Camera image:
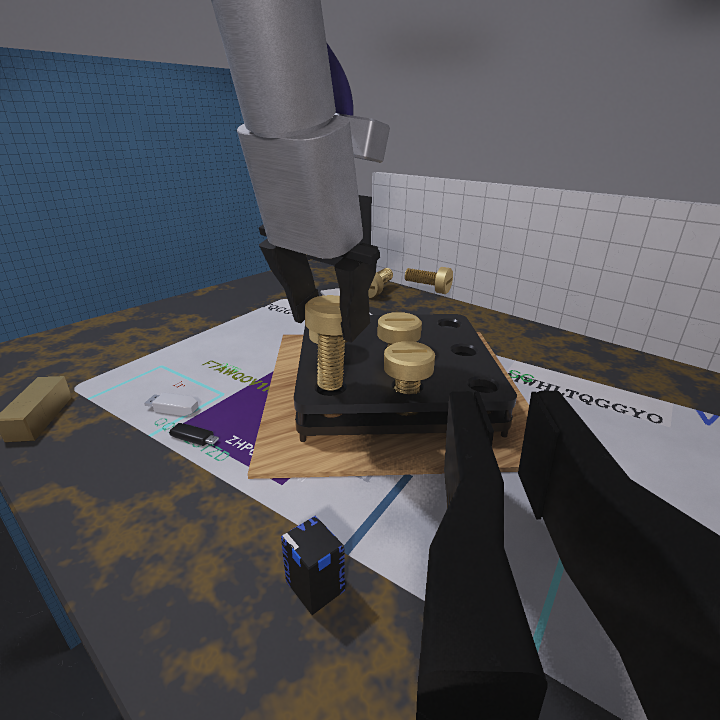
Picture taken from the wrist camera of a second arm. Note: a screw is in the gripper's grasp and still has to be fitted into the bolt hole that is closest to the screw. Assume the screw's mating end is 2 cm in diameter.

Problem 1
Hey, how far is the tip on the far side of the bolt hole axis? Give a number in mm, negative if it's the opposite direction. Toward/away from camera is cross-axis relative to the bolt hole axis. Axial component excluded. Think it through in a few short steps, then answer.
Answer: Tip at [330, 384], bolt hole at [330, 387]
Gap along the axis ≈ 2.9 mm
Pushed straight in, it lands at [330, 387]
Its miss has a component of 0.1 px closer to the camera
Scale that way ≈ 0.68 px/mm
Offset = 0.1 / 0.68 = 0.1 mm
Final answer: -0.1
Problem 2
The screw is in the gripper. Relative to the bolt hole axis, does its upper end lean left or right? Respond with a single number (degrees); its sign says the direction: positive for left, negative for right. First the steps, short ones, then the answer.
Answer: Tip at [330, 384]
50 mm back along its center line: [331, 325]
If it were straight, that would be at [328, 324]
The difference has a component of 3.5 px right
At about 1.4 px/mm, that's 3.5 / 1.4 = 2.5 mm
Its upper end leans asin(2.5 / 50) = 3° that way, so its tip points left
Final answer: -3
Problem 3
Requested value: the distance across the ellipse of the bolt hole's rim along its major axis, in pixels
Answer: 28
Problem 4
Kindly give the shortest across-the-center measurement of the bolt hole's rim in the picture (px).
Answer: 14
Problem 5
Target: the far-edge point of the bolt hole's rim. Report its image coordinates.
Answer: [330, 379]
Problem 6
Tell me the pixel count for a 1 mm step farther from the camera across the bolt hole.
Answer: 0.7
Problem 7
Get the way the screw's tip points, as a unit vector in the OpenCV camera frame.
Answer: [-0.06, 0.87, 0.50]
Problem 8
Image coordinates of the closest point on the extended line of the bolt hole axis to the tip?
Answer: [330, 383]
